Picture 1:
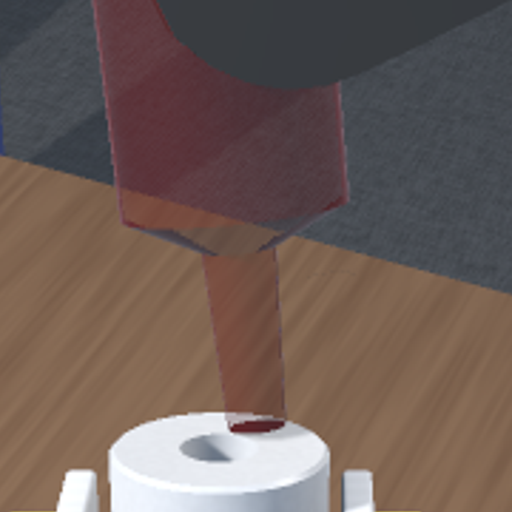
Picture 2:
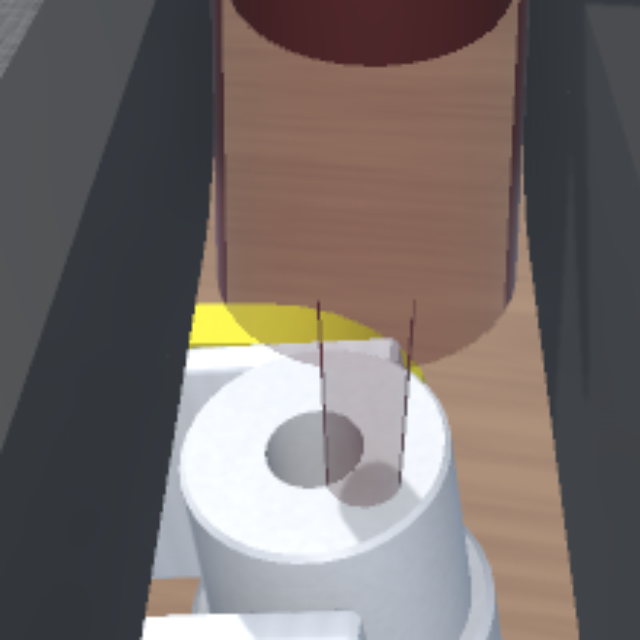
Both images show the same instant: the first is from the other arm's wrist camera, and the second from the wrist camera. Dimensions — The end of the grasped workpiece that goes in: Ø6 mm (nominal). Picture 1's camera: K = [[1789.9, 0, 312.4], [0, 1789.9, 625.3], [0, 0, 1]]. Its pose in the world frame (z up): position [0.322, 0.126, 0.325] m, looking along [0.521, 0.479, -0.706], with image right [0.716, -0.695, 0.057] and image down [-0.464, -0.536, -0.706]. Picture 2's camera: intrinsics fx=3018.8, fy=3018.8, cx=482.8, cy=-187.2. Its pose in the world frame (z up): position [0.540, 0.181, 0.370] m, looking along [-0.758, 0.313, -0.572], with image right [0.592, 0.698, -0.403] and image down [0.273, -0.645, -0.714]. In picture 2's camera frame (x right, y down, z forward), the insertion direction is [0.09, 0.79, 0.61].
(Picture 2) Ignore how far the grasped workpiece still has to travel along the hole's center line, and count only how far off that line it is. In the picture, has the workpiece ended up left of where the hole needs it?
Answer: No
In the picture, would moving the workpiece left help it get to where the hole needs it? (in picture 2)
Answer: Yes
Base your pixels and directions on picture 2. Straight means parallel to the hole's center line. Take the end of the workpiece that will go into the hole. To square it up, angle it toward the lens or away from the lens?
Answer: Away from the lens
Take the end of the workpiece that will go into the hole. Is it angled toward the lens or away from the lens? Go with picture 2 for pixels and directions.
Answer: Toward the lens
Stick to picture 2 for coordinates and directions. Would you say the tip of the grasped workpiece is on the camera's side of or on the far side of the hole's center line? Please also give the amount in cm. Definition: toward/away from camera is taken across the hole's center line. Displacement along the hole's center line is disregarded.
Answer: camera's side, 0.37 cm
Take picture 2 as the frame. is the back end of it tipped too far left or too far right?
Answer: right
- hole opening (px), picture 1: [219, 447]
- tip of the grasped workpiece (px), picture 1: [257, 426]
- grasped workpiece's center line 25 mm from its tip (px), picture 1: [224, 110]
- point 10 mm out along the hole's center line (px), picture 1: [218, 326]
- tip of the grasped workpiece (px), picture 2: [363, 479]
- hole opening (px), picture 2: [314, 449]
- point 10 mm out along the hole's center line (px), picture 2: [295, 342]
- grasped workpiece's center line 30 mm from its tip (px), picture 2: [369, 102]
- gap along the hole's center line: 0.05 cm
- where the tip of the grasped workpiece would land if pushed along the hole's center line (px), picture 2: [364, 485]
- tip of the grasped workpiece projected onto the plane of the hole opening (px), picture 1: [257, 432]
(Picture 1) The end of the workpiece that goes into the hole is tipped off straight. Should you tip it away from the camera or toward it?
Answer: away
